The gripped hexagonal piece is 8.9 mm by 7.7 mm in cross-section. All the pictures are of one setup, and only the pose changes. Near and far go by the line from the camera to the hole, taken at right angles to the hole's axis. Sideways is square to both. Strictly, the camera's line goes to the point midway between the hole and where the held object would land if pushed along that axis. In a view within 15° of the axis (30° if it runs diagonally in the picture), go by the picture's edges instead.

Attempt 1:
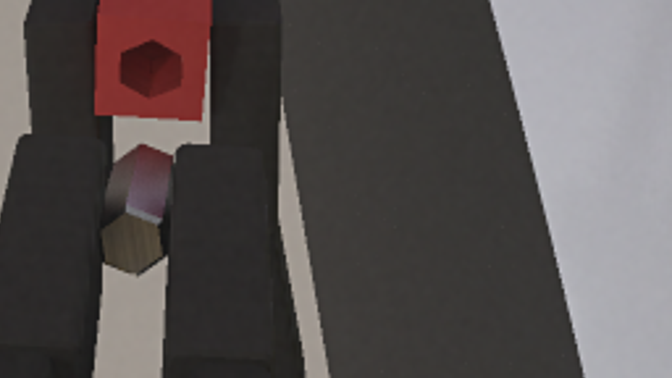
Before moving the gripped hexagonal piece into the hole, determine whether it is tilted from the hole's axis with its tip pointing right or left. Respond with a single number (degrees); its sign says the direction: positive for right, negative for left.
+3
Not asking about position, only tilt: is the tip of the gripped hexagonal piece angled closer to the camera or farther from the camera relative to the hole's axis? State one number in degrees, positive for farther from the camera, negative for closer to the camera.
+20
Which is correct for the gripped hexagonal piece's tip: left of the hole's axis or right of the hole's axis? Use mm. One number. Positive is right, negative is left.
+0.6
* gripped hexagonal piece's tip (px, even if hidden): (146,173)
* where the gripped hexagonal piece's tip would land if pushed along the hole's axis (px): (153,83)
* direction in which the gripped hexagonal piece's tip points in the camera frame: [-0.05, -0.34, 0.94]

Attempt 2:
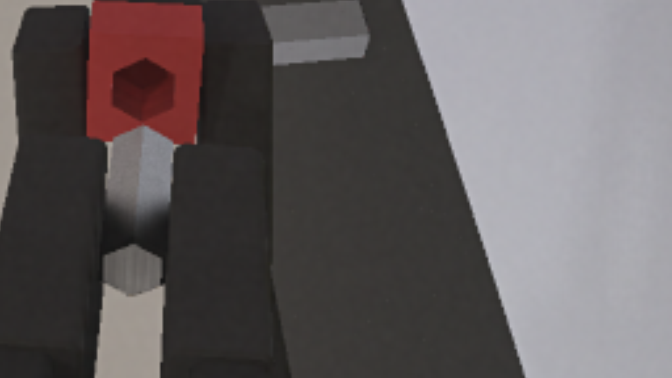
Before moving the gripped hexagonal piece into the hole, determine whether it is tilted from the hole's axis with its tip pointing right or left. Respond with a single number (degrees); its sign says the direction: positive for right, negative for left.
+3
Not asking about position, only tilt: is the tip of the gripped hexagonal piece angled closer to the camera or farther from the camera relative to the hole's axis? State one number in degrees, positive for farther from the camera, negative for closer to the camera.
-3
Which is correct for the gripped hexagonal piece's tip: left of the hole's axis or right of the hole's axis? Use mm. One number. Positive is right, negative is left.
-0.1
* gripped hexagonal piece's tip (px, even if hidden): (142,151)
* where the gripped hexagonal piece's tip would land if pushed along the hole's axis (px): (143,90)
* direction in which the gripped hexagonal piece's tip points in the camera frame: [-0.06, -0.58, 0.81]

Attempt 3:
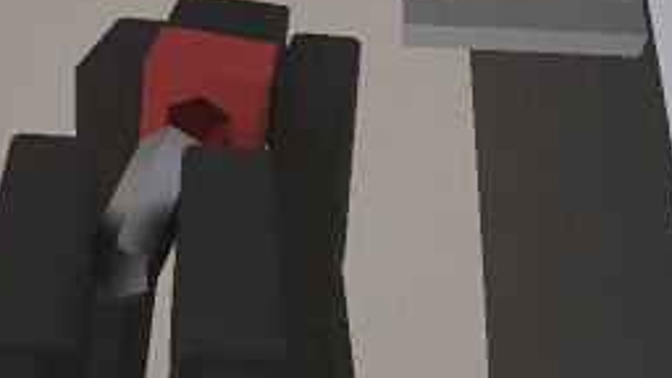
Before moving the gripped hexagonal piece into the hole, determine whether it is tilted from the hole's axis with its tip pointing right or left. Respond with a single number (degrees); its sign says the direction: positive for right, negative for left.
+1
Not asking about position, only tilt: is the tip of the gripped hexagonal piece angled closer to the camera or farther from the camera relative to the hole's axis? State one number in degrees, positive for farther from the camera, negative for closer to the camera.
-2
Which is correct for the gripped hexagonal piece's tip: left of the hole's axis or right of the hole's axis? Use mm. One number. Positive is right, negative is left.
-1.8
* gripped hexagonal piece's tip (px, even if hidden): (173,152)
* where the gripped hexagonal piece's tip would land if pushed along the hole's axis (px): (184,127)
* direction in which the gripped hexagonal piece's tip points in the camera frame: [0.17, -0.58, 0.79]

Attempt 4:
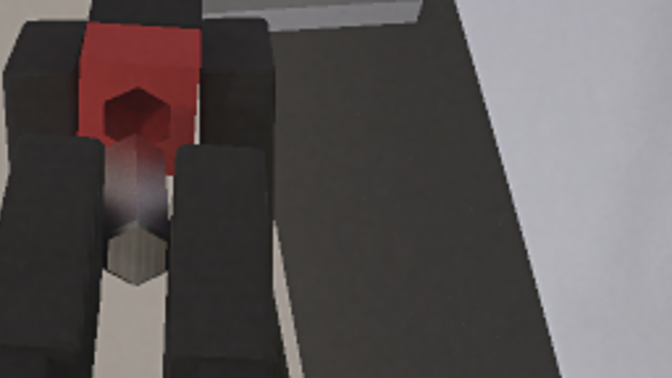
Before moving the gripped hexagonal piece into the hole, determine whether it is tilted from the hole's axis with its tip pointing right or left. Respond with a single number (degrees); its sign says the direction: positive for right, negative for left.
-3
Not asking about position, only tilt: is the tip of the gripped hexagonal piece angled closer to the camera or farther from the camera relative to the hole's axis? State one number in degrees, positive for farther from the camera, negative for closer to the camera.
+8
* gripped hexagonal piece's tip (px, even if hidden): (133,162)
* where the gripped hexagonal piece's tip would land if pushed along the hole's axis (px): (136,132)
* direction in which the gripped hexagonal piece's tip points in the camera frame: [-0.13, -0.45, 0.88]

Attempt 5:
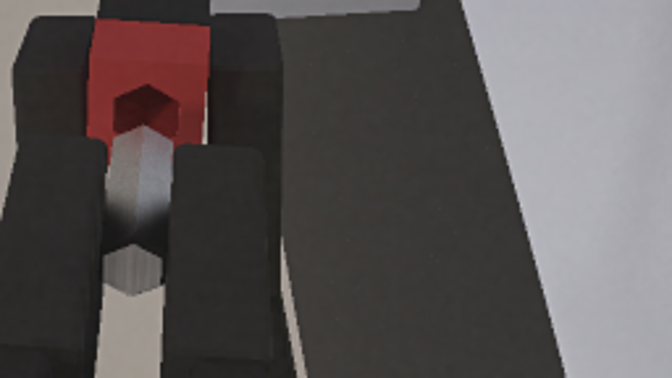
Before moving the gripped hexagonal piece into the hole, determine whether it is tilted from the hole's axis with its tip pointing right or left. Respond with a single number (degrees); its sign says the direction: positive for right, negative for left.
0
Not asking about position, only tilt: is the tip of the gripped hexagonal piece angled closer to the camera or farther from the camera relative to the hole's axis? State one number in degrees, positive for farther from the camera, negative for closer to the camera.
0
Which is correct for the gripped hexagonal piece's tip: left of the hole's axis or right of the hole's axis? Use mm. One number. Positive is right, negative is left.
0.0
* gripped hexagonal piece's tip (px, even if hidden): (142,151)
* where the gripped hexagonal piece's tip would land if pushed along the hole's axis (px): (145,116)
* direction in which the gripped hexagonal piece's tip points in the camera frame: [-0.06, -0.58, 0.81]
